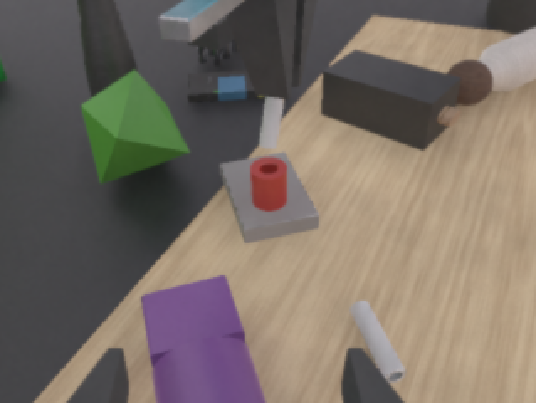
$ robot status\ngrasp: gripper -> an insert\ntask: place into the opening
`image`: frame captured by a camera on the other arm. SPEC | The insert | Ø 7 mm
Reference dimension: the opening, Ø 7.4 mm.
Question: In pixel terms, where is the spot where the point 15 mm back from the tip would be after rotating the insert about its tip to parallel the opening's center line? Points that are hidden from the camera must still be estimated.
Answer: (266, 113)
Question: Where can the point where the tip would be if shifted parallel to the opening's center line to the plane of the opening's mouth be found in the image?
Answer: (268, 167)
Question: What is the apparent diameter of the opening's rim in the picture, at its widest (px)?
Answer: 18 px
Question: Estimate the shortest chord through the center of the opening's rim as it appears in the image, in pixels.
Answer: 11 px
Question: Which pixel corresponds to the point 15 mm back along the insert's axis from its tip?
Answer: (273, 109)
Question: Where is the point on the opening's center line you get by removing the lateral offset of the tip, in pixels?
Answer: (267, 146)
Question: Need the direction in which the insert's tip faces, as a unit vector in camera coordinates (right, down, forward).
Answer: [-0.13, 0.94, 0.30]
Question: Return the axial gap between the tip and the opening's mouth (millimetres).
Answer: 10 mm
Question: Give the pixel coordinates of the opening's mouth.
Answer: (268, 167)
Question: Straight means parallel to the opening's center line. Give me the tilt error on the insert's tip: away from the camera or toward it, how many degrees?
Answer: Toward the camera, 20°
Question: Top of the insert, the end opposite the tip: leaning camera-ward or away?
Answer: Away
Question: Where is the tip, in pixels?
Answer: (267, 146)
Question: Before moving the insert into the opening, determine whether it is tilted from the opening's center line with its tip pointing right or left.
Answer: Left
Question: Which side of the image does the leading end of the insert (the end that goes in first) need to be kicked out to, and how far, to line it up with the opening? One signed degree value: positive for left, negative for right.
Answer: -10°
